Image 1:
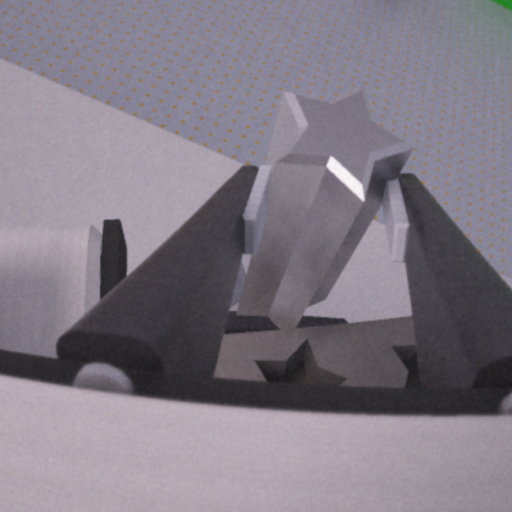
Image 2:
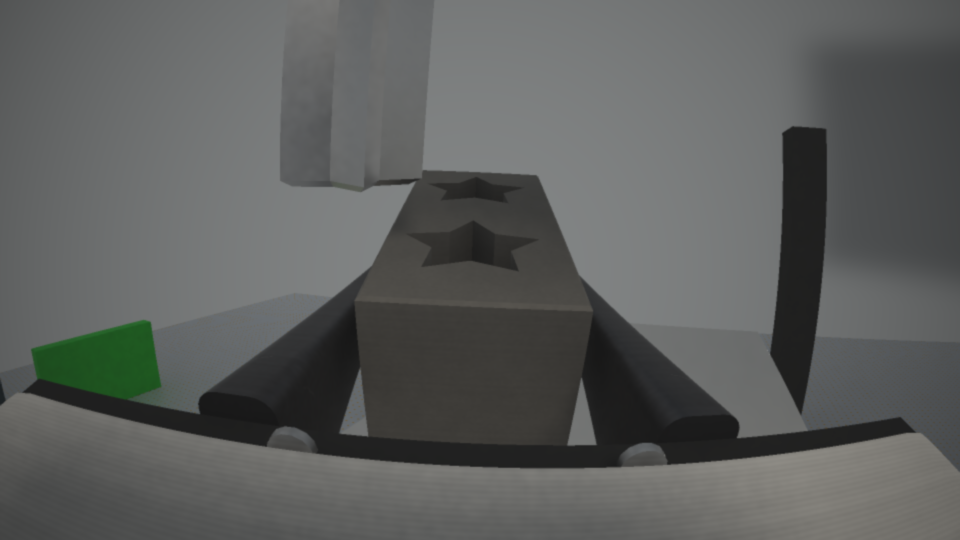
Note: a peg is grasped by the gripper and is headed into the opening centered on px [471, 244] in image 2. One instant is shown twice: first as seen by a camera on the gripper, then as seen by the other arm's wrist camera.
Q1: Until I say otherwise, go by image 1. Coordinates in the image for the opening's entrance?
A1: (298, 384)

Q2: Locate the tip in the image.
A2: (277, 295)

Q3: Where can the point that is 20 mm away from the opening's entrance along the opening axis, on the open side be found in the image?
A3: (302, 364)

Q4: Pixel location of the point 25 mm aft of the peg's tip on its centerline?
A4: (292, 257)

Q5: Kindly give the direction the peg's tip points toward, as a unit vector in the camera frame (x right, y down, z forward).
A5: [-0.19, 0.53, 0.82]

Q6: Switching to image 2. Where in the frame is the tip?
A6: (348, 182)

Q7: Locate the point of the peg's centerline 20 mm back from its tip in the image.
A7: (353, 71)

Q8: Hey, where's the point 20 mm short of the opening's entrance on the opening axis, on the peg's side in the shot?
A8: (475, 141)

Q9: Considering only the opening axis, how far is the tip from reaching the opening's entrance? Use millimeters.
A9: 12.6 mm

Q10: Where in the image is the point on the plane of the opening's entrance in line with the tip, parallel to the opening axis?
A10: (351, 246)

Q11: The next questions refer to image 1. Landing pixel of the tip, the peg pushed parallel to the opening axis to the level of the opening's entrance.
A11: (276, 312)

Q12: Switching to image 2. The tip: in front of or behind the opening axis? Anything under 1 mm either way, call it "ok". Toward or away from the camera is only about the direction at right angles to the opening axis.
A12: ok

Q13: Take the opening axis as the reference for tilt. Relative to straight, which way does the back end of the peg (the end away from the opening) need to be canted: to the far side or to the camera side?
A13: Camera side

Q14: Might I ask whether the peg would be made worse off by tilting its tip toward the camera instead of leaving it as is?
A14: Yes

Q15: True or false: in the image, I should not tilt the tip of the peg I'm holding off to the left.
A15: True

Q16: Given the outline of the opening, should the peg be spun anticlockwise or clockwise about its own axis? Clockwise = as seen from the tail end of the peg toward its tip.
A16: Anticlockwise

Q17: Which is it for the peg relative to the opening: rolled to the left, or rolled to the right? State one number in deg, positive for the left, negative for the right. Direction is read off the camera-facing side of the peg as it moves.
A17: +10.5

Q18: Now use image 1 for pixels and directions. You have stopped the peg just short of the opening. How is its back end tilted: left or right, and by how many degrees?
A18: Right, 6.8°

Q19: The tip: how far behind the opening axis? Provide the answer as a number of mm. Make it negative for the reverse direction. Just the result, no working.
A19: +21.1

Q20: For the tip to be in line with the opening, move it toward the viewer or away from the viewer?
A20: Toward
